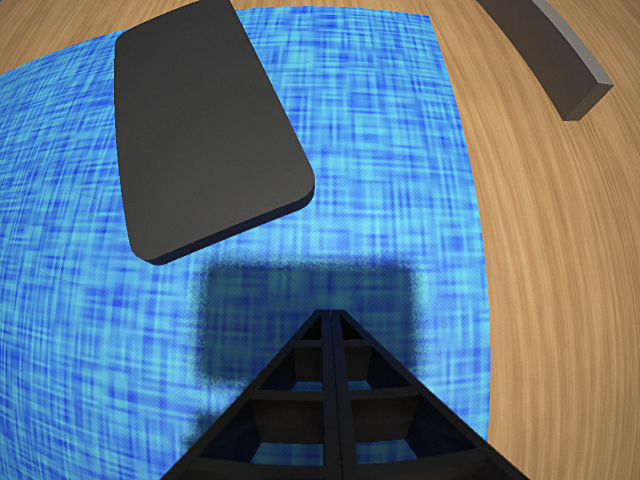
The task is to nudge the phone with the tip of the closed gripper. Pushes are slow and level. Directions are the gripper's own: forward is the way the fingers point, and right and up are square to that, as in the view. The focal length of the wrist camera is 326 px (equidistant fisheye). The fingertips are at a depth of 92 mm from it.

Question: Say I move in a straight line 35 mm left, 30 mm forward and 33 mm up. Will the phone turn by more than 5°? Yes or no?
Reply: No
